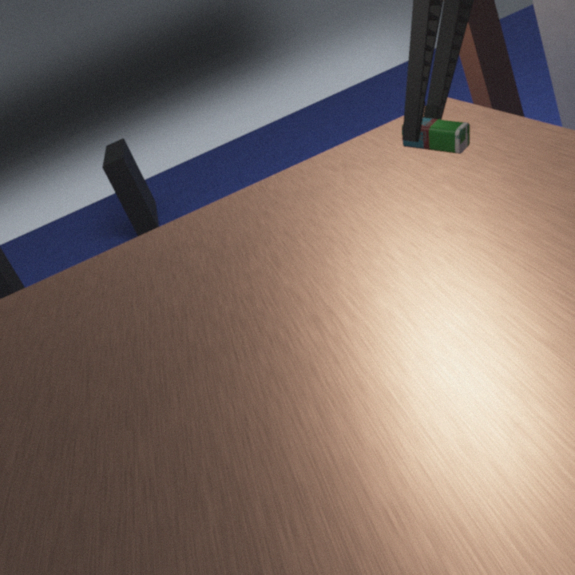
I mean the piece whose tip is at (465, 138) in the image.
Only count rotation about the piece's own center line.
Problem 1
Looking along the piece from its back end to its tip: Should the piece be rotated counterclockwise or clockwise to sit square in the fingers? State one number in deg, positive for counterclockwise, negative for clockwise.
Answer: 30

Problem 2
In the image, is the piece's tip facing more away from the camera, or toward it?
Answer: toward
